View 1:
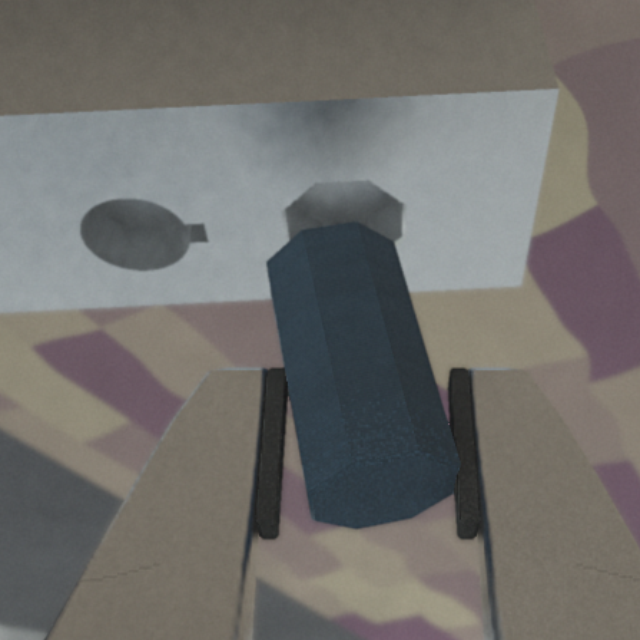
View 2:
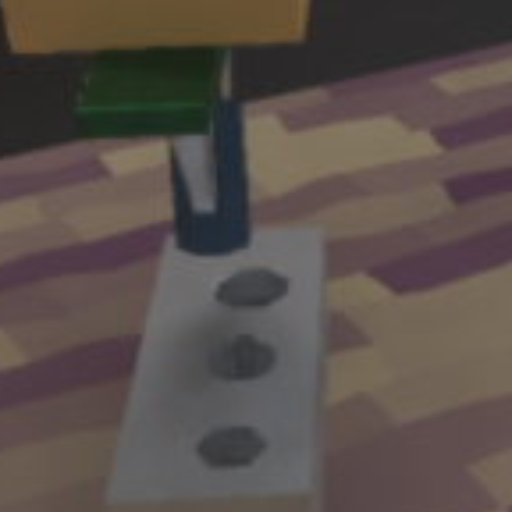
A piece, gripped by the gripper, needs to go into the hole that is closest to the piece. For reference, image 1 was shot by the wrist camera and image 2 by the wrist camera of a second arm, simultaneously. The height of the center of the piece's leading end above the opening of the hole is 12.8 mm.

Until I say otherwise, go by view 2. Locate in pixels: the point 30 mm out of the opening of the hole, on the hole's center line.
(239, 167)
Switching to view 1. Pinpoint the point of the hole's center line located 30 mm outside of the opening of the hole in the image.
(353, 415)
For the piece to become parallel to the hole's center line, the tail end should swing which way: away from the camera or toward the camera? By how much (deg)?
toward, 0.4°
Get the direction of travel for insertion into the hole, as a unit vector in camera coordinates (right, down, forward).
[-0.05, -0.80, 0.60]
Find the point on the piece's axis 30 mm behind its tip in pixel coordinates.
(383, 487)
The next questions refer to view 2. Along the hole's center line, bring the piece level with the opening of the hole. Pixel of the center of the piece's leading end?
(220, 293)
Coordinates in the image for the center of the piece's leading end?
(214, 243)
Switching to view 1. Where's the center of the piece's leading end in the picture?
(331, 266)
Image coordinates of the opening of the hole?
(345, 225)
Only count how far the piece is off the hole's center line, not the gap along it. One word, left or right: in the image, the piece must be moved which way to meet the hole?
right
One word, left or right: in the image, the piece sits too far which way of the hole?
left
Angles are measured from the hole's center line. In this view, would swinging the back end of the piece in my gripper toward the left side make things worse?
No
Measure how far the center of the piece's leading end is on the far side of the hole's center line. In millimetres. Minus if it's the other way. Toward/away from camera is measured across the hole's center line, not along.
-6.7
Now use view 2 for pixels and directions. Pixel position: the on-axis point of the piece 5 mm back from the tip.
(213, 221)
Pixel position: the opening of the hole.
(251, 287)
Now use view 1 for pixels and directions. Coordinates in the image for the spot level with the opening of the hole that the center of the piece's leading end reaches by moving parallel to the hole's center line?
(328, 191)
